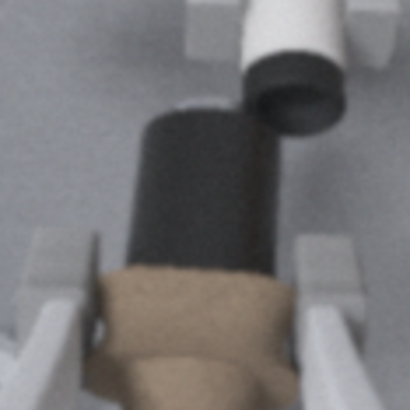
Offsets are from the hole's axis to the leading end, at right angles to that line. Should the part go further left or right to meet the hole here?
right
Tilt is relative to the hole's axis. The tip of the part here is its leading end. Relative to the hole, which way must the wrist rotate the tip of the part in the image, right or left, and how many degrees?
Left, 3 degrees
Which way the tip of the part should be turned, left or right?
It should be turned to the left.
